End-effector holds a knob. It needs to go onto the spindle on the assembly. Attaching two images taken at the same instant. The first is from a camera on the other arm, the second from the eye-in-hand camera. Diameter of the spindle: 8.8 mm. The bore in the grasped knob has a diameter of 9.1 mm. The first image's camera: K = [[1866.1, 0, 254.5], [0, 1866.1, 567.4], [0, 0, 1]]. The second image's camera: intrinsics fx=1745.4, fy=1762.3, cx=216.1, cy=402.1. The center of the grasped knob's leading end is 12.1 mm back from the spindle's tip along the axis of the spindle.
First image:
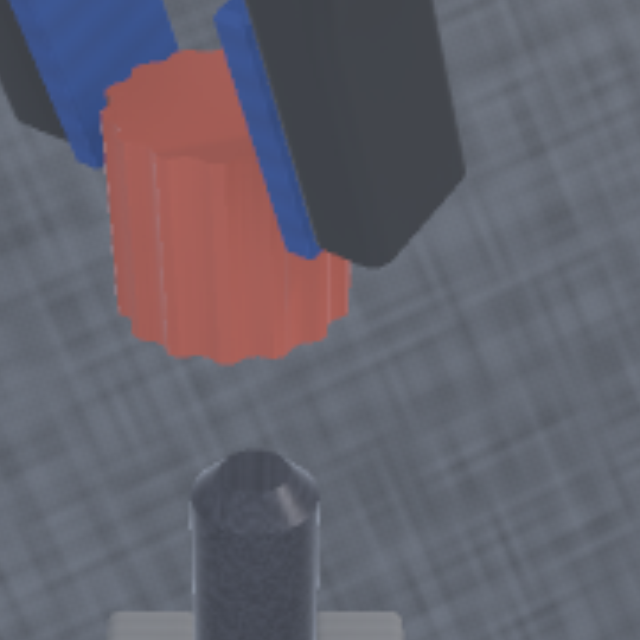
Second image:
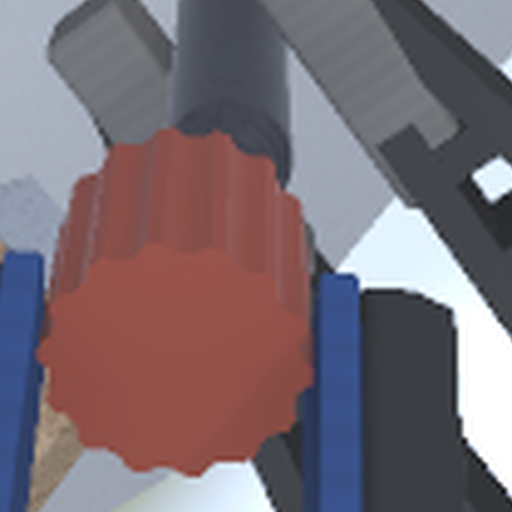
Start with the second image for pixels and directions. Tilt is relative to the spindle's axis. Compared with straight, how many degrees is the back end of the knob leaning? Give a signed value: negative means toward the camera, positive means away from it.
+2°
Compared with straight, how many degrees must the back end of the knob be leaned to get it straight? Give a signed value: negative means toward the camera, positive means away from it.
-2°
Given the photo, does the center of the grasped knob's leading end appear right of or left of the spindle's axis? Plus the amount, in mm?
left, 3 mm
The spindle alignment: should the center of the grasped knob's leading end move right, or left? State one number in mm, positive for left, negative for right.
-3
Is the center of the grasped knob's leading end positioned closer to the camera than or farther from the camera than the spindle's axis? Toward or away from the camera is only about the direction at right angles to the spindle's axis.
closer
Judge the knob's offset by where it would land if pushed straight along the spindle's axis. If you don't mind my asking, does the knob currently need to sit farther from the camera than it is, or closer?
farther
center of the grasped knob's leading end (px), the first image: (234, 296)
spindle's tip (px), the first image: (255, 471)
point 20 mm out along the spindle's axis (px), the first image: (255, 205)
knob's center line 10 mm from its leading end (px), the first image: (228, 157)
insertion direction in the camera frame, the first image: [0.00, 0.77, 0.64]
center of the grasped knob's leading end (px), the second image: (184, 241)
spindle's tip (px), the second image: (227, 173)
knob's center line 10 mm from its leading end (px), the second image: (177, 329)
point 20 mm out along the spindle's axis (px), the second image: (223, 322)
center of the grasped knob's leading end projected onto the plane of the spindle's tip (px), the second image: (189, 157)
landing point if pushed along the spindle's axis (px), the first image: (235, 450)
